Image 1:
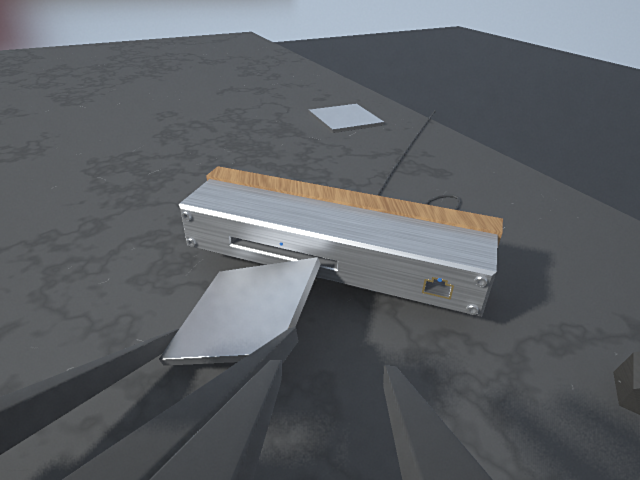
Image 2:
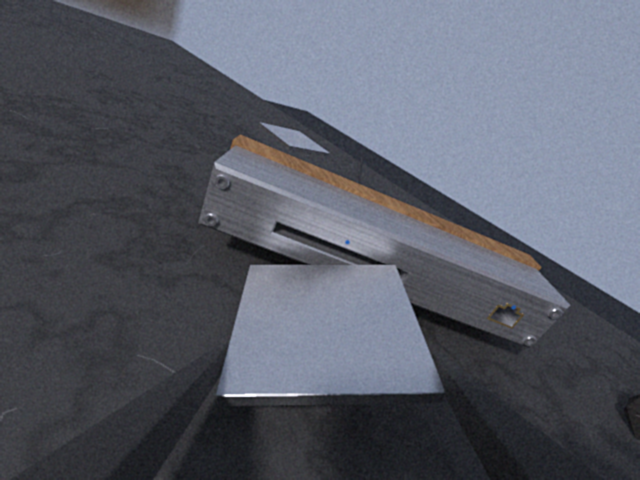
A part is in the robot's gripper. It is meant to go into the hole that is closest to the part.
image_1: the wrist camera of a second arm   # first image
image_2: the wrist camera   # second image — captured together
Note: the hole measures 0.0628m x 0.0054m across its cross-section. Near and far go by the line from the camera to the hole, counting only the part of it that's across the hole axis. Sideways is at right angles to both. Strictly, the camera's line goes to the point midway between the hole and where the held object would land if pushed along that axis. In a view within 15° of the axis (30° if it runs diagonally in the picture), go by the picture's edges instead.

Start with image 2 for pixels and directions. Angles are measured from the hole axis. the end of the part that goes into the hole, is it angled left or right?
left

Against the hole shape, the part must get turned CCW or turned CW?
CW

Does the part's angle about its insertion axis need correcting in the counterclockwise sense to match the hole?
No.

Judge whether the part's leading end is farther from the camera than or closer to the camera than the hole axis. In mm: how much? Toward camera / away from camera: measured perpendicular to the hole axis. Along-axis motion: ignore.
4.5 mm farther

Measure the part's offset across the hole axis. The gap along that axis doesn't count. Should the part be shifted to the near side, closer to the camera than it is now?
Yes

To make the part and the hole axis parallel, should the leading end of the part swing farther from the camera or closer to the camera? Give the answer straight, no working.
Farther

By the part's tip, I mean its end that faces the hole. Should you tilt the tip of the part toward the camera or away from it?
away

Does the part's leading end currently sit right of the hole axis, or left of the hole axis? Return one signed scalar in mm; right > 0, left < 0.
-7.8

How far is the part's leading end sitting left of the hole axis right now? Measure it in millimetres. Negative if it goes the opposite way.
7.8
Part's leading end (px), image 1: (267, 267)
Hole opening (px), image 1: (281, 253)
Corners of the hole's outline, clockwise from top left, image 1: (229, 237), (337, 261), (336, 269), (230, 245)
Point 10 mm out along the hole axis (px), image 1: (274, 263)
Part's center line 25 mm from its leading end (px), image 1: (250, 298)
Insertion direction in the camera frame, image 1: [0.33, -0.53, 0.78]
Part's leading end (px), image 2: (323, 269)
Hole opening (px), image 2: (341, 253)
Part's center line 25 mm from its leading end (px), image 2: (325, 306)
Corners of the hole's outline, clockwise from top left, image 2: (276, 222), (408, 273), (402, 282), (272, 232)
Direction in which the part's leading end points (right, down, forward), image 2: [-0.03, -0.49, 0.87]
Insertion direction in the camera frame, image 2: [0.06, -0.46, 0.89]
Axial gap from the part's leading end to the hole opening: 6.6 mm
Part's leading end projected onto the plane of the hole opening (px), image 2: (323, 261)
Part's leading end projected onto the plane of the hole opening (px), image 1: (272, 260)
